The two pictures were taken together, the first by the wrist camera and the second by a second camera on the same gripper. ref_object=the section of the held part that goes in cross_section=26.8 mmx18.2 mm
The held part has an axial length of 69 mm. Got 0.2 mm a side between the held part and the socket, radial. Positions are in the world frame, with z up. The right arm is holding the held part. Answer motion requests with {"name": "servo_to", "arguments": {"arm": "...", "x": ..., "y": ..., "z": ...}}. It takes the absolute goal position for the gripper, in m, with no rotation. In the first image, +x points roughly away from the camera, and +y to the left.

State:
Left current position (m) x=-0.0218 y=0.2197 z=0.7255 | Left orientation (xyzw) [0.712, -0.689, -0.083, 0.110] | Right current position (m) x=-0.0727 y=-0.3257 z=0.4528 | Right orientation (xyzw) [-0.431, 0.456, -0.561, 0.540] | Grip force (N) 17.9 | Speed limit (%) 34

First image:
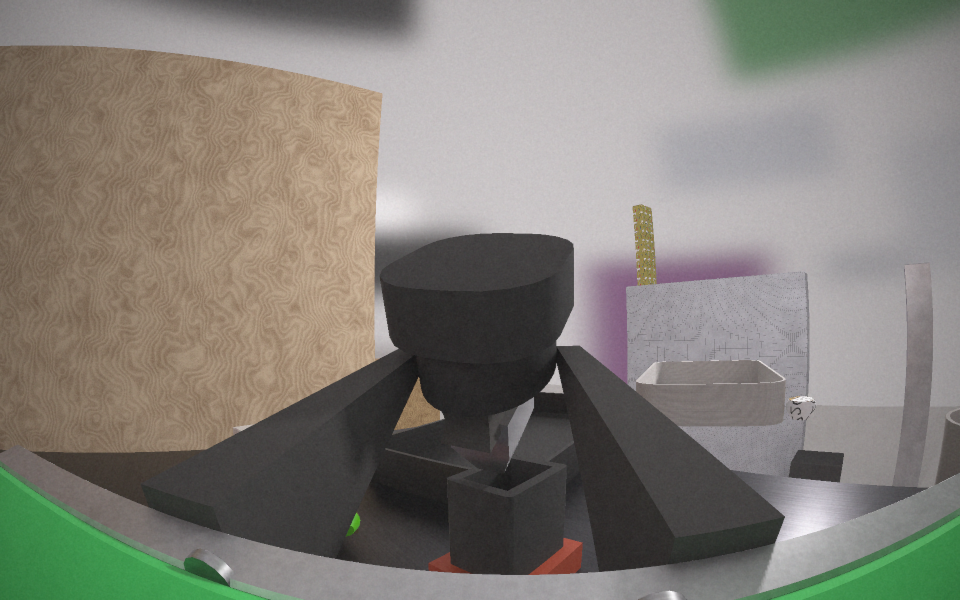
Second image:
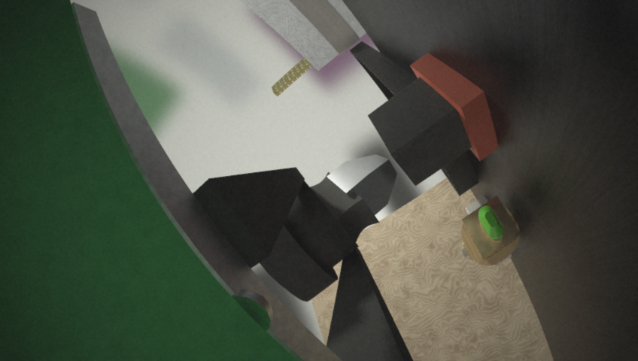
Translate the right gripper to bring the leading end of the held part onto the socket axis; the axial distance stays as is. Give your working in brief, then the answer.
Now at x=-0.0727 y=-0.3257 z=0.4528
Move by x=0.0020 y=-0.0040 z=0.0000
x: -0.0727 + 0.0020 = -0.0707
y: -0.3257 - 0.0040 = -0.3297
z: 0.4528 + 0.0000 = 0.4528
So: {"name": "servo_to", "arguments": {"arm": "right", "x": -0.0707, "y": -0.3297, "z": 0.4528}}

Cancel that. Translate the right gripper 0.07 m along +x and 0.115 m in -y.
{"name": "servo_to", "arguments": {"arm": "right", "x": -0.0027, "y": -0.4407, "z": 0.4528}}
